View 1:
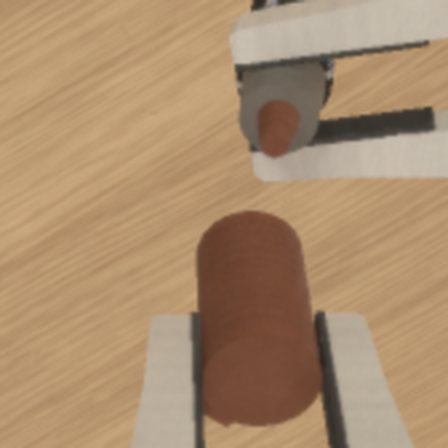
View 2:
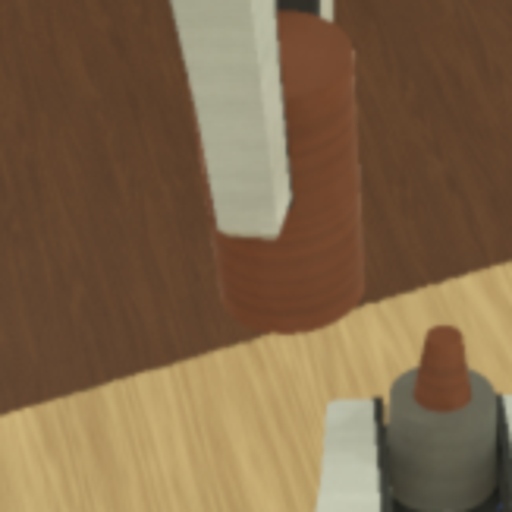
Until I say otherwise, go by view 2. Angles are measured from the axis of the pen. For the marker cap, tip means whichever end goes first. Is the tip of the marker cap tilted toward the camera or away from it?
away
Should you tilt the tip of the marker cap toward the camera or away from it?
toward
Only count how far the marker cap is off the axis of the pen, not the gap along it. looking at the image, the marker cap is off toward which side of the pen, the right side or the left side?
the left side
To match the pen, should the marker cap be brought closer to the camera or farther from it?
Closer
